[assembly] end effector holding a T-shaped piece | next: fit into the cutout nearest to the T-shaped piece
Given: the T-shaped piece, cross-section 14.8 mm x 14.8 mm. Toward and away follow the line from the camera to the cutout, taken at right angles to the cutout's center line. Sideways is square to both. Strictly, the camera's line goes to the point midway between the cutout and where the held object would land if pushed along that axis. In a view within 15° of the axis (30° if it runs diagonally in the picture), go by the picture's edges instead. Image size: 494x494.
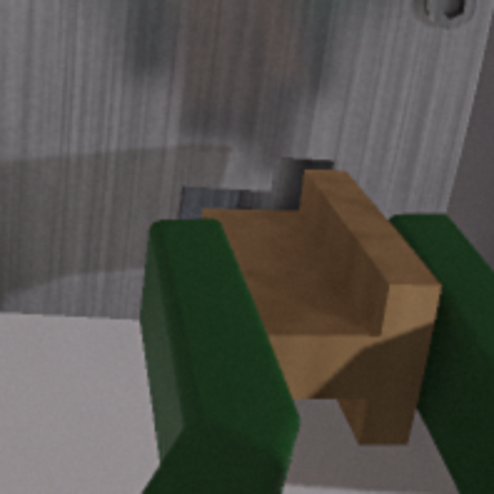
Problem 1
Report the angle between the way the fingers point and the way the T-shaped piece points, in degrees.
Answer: 12
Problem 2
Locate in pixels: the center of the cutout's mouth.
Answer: (252, 222)
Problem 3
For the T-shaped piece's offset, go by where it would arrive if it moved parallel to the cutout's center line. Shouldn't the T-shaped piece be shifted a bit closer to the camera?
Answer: No
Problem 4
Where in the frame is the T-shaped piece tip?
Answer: (269, 236)
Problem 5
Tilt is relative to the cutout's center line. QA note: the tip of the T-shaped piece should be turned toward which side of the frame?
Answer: Right
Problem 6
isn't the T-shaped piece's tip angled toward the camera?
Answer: no
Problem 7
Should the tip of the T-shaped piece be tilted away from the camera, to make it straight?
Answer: No
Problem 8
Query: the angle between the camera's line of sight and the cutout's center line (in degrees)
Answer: 33
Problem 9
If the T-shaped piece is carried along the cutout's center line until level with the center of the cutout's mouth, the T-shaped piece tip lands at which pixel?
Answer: (253, 175)
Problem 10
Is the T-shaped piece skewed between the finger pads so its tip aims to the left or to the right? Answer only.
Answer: Right
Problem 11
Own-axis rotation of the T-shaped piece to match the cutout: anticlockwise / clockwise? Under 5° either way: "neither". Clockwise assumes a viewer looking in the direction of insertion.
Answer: neither
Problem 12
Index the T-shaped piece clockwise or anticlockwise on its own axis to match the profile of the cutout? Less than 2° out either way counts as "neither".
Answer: neither
